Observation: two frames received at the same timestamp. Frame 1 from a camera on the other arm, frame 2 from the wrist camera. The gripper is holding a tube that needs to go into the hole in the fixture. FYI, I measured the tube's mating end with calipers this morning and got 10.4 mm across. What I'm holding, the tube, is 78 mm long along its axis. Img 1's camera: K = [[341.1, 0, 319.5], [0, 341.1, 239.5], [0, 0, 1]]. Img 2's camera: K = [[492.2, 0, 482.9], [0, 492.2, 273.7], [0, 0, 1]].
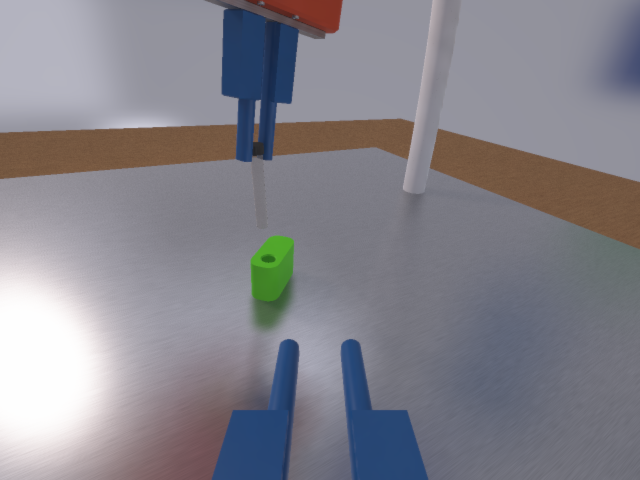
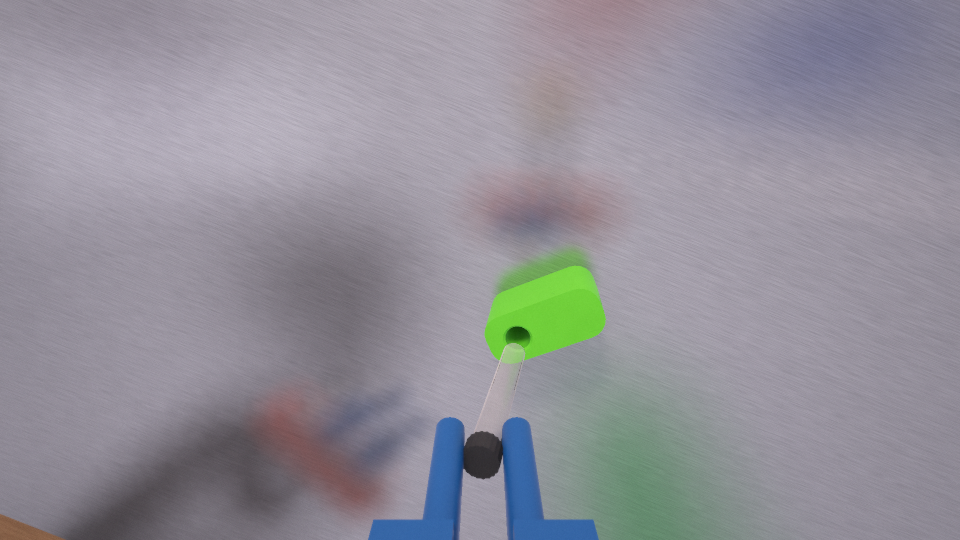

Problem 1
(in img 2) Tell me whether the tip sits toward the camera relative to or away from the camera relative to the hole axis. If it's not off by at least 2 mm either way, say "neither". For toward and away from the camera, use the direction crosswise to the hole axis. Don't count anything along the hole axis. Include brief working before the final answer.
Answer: Img 2: tip at [514, 352], hole at [517, 339]
Img 1: tip at [262, 226], hole at [268, 258]
Let g be the gap along the axis, d the offset away from img 2's camera, and s the offset to the right in img 2
s ≈ -0.8 mm
In img 2 it looks 6.2 mm out along the axis: 0.44 g + 0.9 d = 6.2
In img 1 it looks 29.7 mm out along the axis: 0.85 g - 0.42 d + 0.33 s = 29.7
Solving: g = 31.1 mm, d = -8.3 mm
=> toward
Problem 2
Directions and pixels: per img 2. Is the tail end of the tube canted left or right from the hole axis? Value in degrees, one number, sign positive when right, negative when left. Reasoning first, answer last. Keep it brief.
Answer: Tip at [514, 352]
50 mm back along its center line: [495, 413]
If it were straight, that would be at [506, 414]
The difference has a component of 10.8 px left
At about 2.68 px/mm, that's 10.8 / 2.68 = 4.0 mm
Its tail end leans asin(4.0 / 50) = 5° that way, so its tip points right
=> -5
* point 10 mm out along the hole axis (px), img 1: [268, 249]
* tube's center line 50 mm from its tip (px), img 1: [258, 176]
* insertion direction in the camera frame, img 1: [-0.07, 0.87, 0.48]
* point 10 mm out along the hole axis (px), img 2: [516, 347]
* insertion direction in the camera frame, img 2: [0.12, -0.32, 0.94]
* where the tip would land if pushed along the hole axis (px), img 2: [518, 324]
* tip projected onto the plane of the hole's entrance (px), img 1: [262, 255]
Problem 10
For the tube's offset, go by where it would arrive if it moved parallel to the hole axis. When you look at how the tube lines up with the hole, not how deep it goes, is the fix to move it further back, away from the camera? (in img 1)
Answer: No
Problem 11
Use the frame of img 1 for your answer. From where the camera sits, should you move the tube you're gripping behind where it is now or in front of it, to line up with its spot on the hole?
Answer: In front
